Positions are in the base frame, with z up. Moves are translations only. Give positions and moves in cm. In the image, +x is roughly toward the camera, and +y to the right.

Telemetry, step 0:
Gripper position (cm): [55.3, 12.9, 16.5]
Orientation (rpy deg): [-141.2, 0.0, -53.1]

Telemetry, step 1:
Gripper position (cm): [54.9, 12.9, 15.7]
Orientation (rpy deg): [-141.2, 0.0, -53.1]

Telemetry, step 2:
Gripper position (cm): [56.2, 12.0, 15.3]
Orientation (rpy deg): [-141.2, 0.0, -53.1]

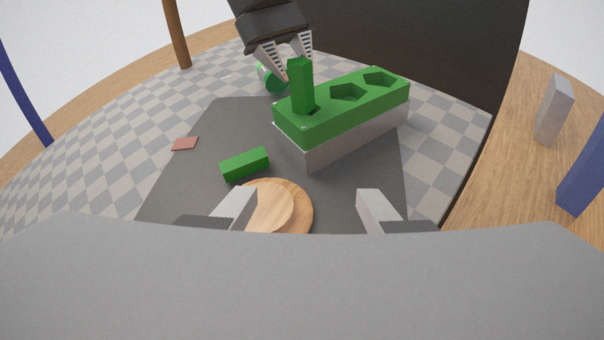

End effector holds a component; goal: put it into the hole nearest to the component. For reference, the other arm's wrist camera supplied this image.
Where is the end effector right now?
[56.2, 12.0, 15.3]
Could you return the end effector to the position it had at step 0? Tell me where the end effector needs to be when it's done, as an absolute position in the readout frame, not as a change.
[55.3, 12.9, 16.5]
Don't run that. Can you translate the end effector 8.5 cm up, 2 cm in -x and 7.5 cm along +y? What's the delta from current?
[-2.0, 7.5, 8.5]
